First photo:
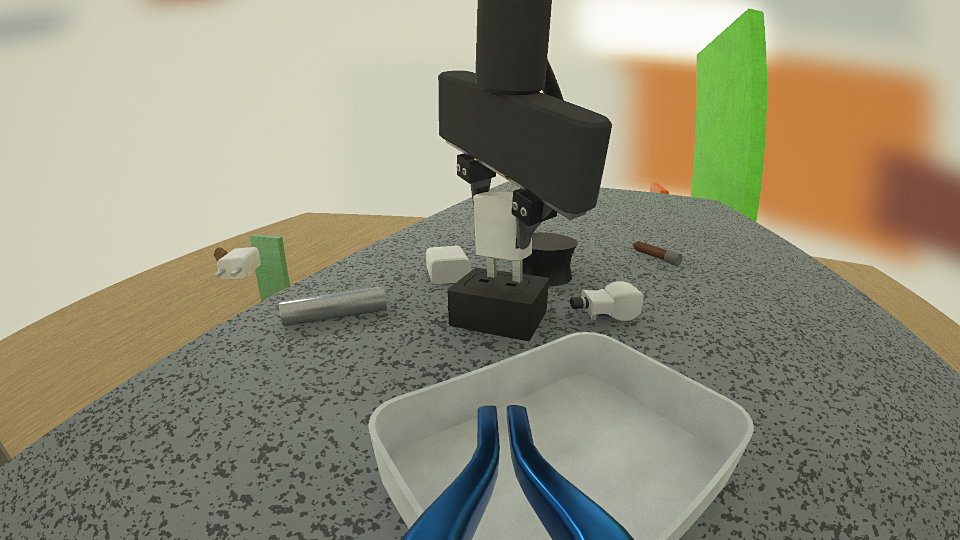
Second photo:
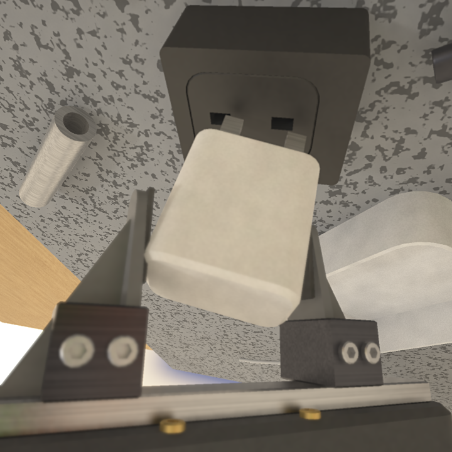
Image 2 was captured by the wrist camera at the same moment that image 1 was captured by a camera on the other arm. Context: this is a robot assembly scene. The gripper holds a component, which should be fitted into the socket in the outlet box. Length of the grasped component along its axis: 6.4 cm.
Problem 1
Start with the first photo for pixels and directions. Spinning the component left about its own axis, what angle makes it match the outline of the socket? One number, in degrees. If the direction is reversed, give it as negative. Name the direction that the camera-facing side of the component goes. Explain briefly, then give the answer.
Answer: Across its leading end, its midline runs from (488, 276) to (521, 282)
Matched to the socket, that would run from (486, 277) to (522, 281)
So it's rolled about 11° left
Answer: -11

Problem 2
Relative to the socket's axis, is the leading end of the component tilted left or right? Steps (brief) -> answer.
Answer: Leading end at (504, 279)
50 mm back along its center line: (503, 212)
If it were straight, that would be at (505, 213)
The difference has a component of 2.8 px left
At about 1.41 px/mm, that's 2.8 / 1.41 = 2.0 mm
Its tail end leans asin(2.0 / 50) = 2° that way, so its leading end points right
Answer: right

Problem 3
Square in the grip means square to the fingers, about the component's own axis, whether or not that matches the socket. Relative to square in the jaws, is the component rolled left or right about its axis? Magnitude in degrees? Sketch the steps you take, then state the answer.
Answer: Across its leading end, its midline runs from (488, 276) to (521, 282)
Square in the fingers, that would run from (493, 274) to (516, 284)
So it's rolled about 21° right
Answer: 21° right

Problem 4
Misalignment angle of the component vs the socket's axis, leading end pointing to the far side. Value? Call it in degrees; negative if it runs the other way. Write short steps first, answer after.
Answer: If it were straight, the component would be seen about 69° from end-on
It's seen about 70° from end-on
Its tail end leans 70 - 69 = 1° to the far side, so its leading end points to the near side
Answer: -1

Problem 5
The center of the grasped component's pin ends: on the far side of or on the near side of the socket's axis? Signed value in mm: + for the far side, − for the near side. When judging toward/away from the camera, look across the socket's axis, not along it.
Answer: -1.8

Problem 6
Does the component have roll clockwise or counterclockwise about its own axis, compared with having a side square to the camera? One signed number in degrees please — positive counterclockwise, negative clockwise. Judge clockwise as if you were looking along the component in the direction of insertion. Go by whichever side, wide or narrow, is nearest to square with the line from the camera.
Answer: -30
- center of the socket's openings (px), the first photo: (497, 282)
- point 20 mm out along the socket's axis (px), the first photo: (497, 257)
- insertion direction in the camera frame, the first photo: [0.00, 0.94, 0.34]
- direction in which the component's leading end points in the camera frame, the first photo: [0.04, 0.95, 0.32]
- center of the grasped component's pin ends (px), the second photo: (265, 129)
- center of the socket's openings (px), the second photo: (250, 121)
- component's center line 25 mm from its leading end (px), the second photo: (249, 182)
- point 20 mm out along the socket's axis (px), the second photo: (240, 161)
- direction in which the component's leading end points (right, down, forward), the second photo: [0.25, -0.80, 0.55]
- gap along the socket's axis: 3.5 mm
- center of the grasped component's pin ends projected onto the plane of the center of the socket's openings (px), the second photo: (266, 122)
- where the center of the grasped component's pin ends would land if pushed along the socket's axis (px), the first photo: (504, 283)

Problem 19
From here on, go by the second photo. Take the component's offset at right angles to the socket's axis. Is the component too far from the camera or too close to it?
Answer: Too close to the camera, by 1.1 mm.
